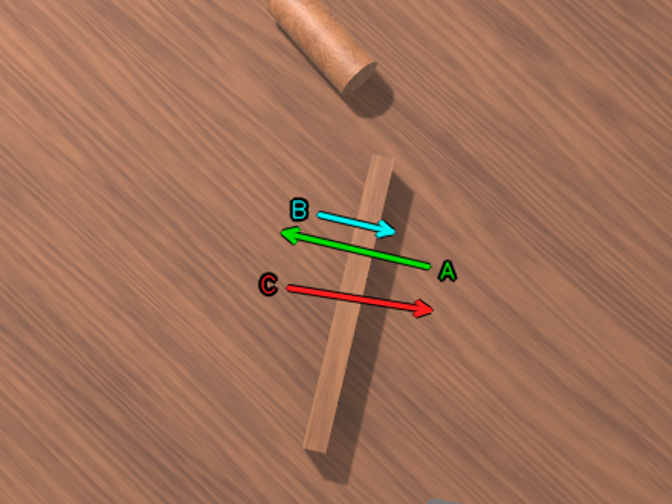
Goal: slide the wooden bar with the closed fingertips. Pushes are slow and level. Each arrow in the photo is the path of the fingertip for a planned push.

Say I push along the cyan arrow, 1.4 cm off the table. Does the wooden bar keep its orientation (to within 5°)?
No.

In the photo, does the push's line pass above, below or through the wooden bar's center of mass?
Above it

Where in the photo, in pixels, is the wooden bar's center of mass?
(348, 302)

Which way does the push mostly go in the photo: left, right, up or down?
right
